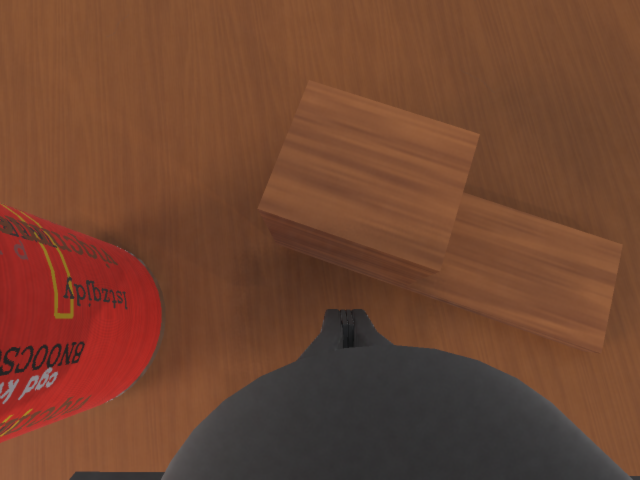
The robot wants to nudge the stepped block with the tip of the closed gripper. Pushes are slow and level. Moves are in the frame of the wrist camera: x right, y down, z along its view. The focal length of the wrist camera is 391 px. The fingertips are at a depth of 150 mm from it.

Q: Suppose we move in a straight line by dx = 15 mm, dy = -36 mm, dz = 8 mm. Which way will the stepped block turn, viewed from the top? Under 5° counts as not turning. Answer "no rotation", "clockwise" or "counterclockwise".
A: no rotation

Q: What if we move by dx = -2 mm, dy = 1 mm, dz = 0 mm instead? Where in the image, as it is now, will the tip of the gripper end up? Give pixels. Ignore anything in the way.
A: (340, 339)
